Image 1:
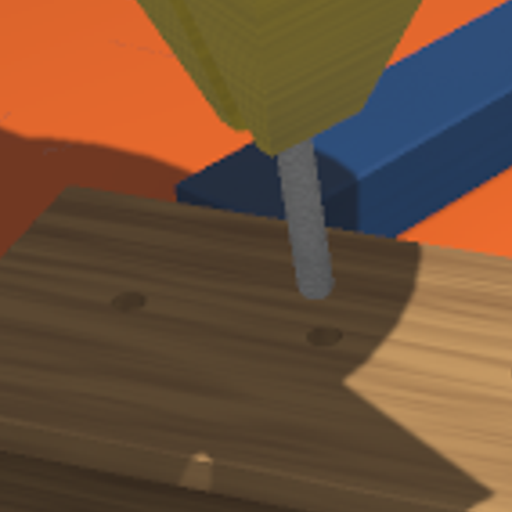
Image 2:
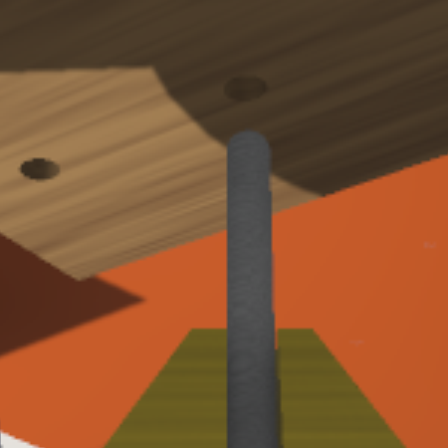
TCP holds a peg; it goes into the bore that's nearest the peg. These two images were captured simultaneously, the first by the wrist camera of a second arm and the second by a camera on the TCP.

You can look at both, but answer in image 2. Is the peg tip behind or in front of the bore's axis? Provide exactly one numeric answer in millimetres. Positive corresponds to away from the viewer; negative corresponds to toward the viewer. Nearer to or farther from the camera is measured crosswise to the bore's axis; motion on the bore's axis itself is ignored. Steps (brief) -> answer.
Image 2: tip at [248, 135], bore at [245, 88]
Image 1: tip at [317, 295], bore at [324, 336]
Let g be the gap along the axis, d the offset away from image 2's camera, and s the offset to the right in image 2
s ≈ 0.0 mm
In image 2 it looks 4.6 mm out along the axis: 0.81 g + 0.58 d = 4.6
In image 1 it looks -0.5 mm across the axis (right is positive): 0.8 d - 0.6 s = -0.5
Solving: g = 6.1 mm, d = -0.6 mm
So: -0.6

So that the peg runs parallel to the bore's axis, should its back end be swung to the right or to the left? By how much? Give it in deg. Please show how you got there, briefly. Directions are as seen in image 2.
Tip at [248, 135]
30 mm back along its center line: [251, 410]
If it were straight, that would be at [267, 425]
The difference has a component of 14.5 px to the left
At about 11.75 px/mm, that's 14.5 / 11.75 = 1.2 mm
Its back end leans asin(1.2 / 30) = 2° that way, so its tip points to the right
So: Right, 2°

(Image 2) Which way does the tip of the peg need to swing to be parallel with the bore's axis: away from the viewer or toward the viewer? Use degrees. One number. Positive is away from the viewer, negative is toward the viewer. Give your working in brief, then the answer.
If it were straight, the peg would be seen about 56° from end-on
It's seen about 50° from end-on
Its back end leans 56 - 50 = 6° toward the viewer, so its tip points away from the viewer
So: -6
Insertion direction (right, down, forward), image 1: [0.03, 0.78, 0.63]
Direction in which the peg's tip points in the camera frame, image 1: [0.08, 0.71, 0.70]
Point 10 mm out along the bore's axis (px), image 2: [250, 172]
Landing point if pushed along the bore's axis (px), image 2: [244, 85]
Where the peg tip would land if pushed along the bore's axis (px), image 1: [320, 338]
